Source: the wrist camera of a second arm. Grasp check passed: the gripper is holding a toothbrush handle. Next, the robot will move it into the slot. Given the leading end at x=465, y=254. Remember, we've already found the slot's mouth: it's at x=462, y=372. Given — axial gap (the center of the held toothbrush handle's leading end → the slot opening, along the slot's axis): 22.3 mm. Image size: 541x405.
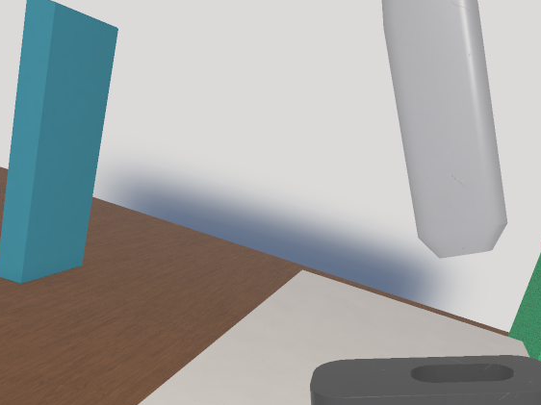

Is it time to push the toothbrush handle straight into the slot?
No. Tilt the toothbrush handle's rear end 10 degrees right and 5 degrees toward the camera, pivoting on its leading end. Turn it 21 degrees counterclockwise, as seen from its rear end. Shift the toothbrush handle 1.9 mm away from the camera. Then slide it straight in.
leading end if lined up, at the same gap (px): x=464, y=252
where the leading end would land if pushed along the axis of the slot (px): x=462, y=376
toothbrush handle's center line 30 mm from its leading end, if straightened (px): x=469, y=61
